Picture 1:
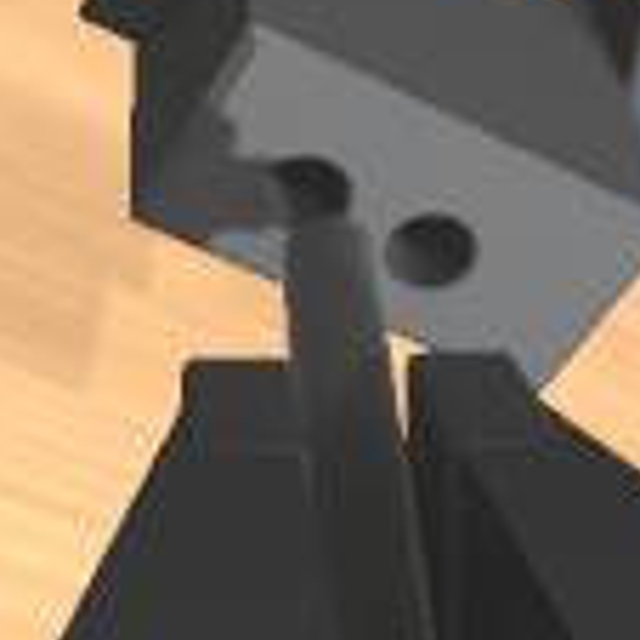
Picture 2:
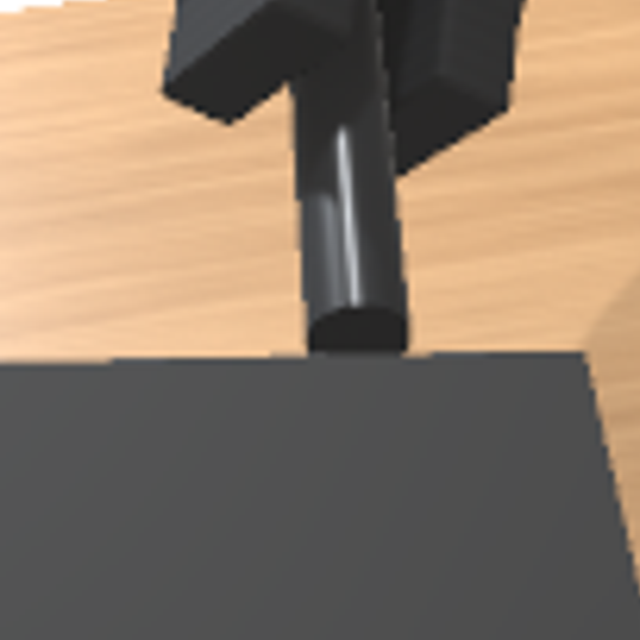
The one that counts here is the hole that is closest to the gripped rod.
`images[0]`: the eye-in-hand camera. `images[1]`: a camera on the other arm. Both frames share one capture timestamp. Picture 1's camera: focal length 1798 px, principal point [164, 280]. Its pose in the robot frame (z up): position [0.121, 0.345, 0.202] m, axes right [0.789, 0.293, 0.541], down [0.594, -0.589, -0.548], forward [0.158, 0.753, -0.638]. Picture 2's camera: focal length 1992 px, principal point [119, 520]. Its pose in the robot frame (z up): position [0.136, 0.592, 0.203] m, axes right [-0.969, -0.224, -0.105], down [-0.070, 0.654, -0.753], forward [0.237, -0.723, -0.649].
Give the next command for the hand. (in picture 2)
Swing the gripped rod's rear end 2 degrees left, pivoting on its tip. Shift the gripped rod 2 mm farther from the camera. Then push it straight in.
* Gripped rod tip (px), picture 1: [328, 255]
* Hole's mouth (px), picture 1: [303, 198]
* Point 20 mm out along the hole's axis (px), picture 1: [319, 333]
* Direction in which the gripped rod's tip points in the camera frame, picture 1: [0.02, -0.56, 0.83]
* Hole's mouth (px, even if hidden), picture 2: [379, 459]
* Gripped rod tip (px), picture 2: [358, 340]
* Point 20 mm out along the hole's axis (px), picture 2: [353, 269]
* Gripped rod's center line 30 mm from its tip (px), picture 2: [336, 79]
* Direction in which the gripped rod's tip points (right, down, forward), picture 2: [-0.01, 0.80, -0.60]
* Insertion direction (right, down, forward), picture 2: [0.03, 0.79, -0.62]
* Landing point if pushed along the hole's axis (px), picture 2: [372, 445]
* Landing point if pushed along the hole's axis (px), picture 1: [319, 187]
